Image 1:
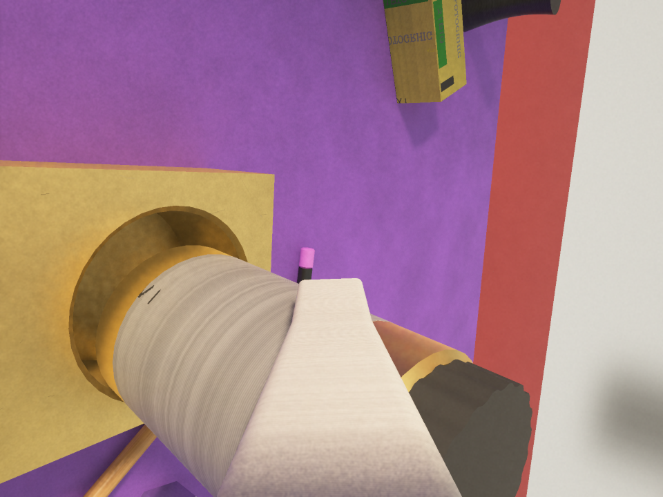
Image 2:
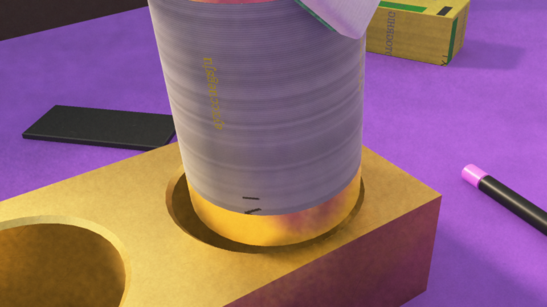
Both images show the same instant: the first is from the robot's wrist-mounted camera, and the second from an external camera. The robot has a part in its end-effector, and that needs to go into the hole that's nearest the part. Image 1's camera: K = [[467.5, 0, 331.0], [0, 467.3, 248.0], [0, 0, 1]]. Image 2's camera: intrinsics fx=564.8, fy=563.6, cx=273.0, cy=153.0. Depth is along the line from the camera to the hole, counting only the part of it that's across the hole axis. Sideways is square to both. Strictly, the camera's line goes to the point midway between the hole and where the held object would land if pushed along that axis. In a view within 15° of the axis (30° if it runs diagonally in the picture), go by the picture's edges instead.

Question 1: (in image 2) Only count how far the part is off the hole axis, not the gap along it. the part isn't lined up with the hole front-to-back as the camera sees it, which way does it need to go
back, away from the camera
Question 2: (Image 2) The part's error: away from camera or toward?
Toward the camera.
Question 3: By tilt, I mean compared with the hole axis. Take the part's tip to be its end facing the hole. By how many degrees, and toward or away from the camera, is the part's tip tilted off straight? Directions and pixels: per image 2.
6 degrees, away from the camera.
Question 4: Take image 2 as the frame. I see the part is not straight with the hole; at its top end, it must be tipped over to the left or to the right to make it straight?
It must be tipped to the right.
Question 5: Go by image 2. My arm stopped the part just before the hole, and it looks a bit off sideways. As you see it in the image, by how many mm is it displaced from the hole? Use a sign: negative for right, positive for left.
-3.7 mm
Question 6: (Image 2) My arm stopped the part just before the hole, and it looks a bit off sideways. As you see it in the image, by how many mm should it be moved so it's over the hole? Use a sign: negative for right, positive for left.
+3.7 mm
